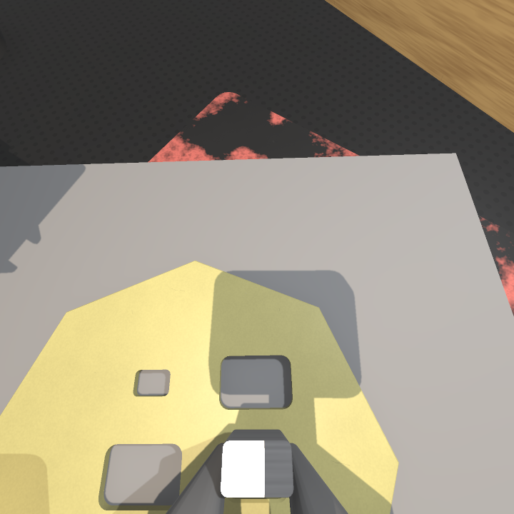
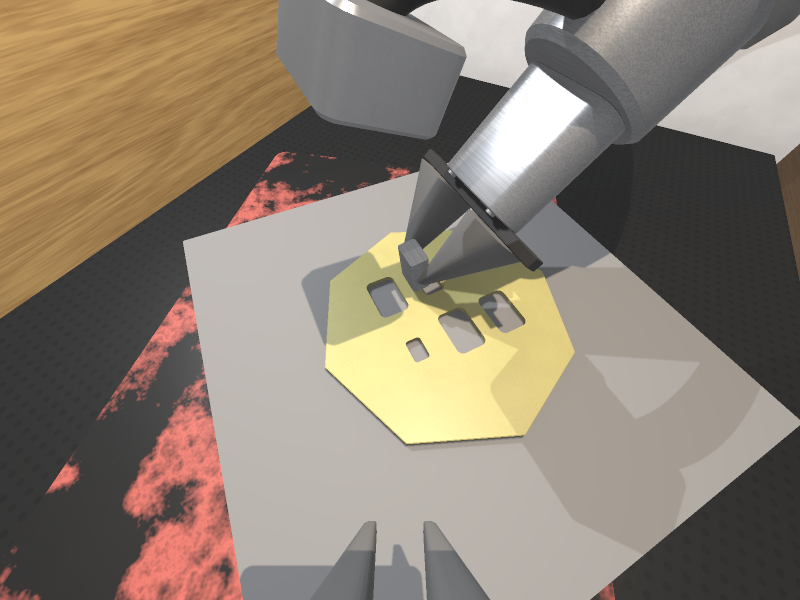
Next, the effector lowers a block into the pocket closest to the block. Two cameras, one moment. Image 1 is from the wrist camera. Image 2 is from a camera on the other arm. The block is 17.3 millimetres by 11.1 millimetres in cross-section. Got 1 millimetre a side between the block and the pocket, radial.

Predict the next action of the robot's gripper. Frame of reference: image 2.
Tilt the block's back end 6.9° to the right and 2.8° further from the camera, pivoting on its leading end. Move the block 7.6 mm to the right and 4.8 mm further from the camera. Then push it straight in.
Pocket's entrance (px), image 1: (256, 475)
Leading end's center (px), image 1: (257, 449)
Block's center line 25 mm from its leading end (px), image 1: (257, 467)
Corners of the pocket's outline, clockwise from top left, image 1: (228, 452), (284, 451), (286, 499), (227, 500)
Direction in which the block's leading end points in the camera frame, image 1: [0.00, 0.47, 0.88]
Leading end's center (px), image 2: (415, 278)
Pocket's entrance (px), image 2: (427, 279)
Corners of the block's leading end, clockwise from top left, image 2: (401, 272), (417, 265), (430, 285), (414, 292)
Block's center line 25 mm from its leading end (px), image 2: (412, 252)
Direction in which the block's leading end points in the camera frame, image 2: [0.11, 0.52, 0.85]
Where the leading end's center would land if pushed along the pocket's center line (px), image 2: (415, 284)
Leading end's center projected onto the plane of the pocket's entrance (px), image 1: (257, 443)
